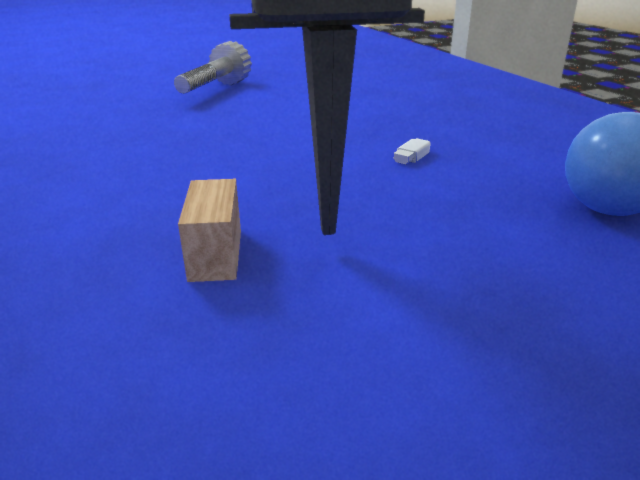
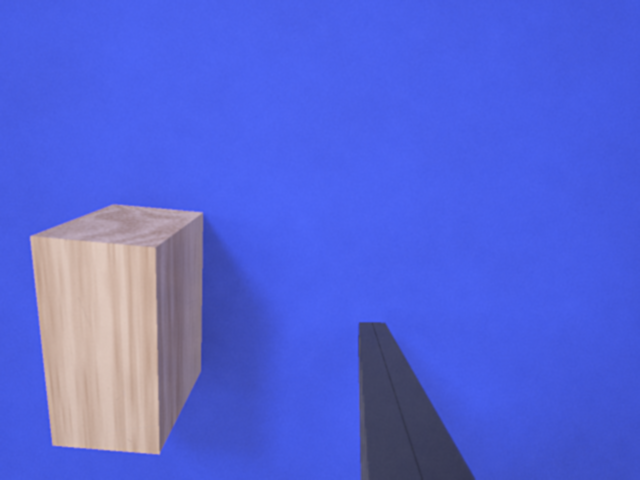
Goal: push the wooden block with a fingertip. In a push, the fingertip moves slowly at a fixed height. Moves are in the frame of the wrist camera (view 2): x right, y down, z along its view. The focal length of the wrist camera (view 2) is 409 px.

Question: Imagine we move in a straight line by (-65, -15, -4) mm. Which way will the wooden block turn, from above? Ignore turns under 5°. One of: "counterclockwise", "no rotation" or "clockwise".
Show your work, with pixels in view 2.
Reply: The push goes from (370, 329) to (150, 279).
In view 2, it goes mostly left.
The center of mass is at (134, 318). Projected to the push's height, it's at (144, 307).
The push's line passes above the center of mass.
Pushing left, above the center of mass, turns it counterclockwise.
Answer: counterclockwise

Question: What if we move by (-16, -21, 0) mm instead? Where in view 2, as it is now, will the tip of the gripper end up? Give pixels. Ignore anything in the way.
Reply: (316, 260)

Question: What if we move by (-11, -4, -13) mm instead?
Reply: (335, 323)
